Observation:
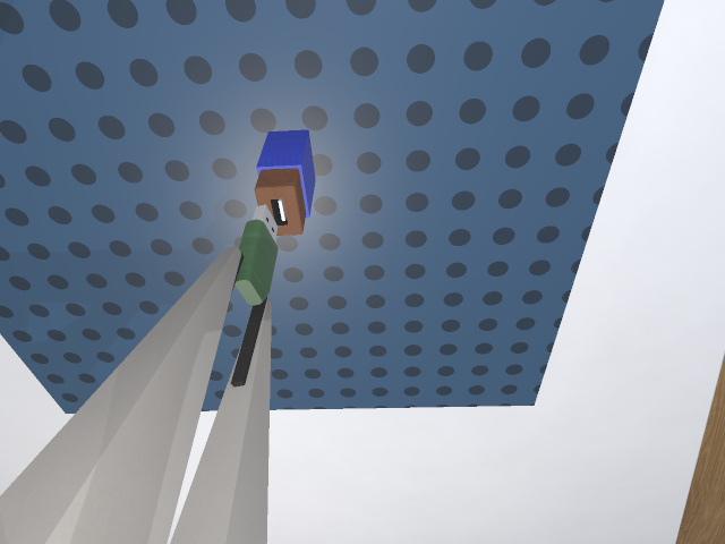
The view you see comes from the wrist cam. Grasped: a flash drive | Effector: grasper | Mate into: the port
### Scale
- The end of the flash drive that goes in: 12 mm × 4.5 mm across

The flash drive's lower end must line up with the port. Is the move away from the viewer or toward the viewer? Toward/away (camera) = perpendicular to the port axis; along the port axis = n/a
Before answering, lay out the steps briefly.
Tip at [267, 216], port at [279, 212]
Gap along the axis ≈ 2.8 mm
Pushed straight in, it lands at [268, 212]
Its miss has a component of 3.2 px away from the viewer
Scale that way ≈ 2.01 px/mm
Offset = 3.2 / 2.01 = 1.6 mm
Answer: Toward

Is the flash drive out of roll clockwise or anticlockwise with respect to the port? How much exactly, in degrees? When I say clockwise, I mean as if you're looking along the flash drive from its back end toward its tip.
13 degrees anticlockwise

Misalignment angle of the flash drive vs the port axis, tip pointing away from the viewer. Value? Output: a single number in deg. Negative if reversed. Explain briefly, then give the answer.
If it were straight, the flash drive would be seen about 37° from end-on
It's seen about 40° from end-on
Its back end leans 40 - 37 = 3° away from the viewer, so its tip points toward the viewer
Answer: -3

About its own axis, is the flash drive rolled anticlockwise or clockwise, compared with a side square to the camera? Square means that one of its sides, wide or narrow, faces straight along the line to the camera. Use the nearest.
Anticlockwise

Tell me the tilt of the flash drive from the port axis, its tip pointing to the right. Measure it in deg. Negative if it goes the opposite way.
-1

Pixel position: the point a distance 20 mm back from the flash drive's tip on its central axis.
[259, 250]

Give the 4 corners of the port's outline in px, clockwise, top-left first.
[270, 199], [283, 198], [288, 225], [275, 225]

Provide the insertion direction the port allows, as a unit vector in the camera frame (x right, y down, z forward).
[0.02, -0.67, 0.74]

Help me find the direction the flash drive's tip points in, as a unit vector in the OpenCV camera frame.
[0.02, -0.71, 0.70]

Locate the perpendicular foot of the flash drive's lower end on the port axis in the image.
[278, 216]
